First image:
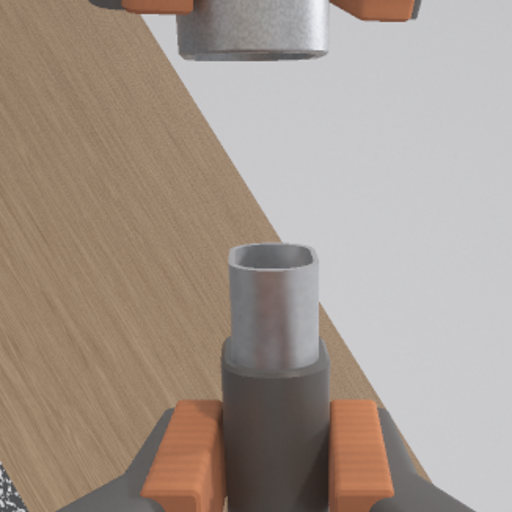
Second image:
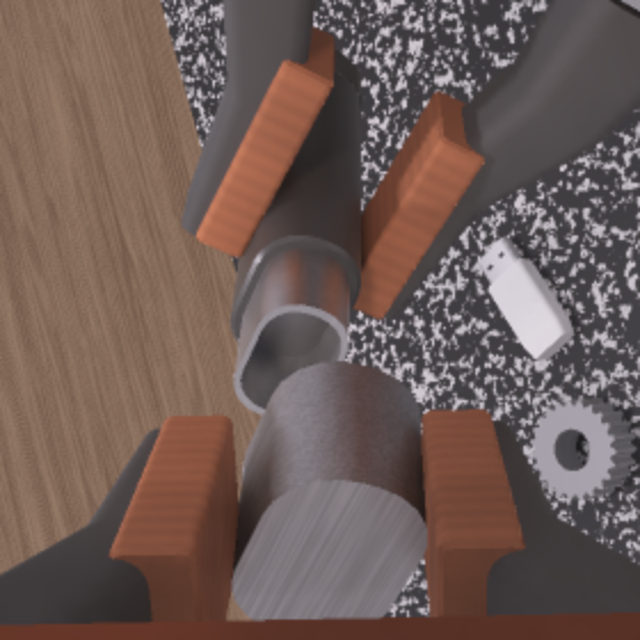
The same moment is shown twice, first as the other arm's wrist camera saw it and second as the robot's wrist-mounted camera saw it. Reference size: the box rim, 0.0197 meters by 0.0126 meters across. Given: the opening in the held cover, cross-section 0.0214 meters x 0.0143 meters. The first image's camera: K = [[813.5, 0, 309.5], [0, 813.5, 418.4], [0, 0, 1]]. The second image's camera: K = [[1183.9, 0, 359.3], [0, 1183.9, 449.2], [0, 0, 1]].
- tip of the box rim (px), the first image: x=273, y=255
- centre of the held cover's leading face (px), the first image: x=253, y=57
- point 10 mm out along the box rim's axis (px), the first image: x=271, y=183
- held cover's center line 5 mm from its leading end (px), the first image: x=251, y=10
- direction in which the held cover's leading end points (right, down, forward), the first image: [0.01, 0.93, 0.37]
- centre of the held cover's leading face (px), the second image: x=330, y=443
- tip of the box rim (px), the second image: x=290, y=364
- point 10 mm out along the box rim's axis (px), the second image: x=287, y=411
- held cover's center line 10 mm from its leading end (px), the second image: x=329, y=505
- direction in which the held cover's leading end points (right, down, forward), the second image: [0.00, -0.68, 0.74]
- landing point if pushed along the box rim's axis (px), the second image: x=334, y=314
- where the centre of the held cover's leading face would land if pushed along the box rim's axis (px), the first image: x=258, y=271

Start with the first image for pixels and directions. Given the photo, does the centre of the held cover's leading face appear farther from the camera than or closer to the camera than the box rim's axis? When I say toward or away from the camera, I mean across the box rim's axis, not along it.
closer

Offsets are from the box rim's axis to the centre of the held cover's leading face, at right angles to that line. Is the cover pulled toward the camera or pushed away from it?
pulled

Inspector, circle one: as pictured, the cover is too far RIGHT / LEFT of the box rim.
Left

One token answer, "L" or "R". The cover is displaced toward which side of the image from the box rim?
L

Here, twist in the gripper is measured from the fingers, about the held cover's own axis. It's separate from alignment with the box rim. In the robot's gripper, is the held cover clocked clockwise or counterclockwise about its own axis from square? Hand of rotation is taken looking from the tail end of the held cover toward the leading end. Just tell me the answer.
clockwise

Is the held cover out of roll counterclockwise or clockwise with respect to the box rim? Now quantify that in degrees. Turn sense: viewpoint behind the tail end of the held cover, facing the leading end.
1.5° counterclockwise

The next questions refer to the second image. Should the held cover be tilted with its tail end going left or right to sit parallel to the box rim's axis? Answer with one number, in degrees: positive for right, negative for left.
-0.3
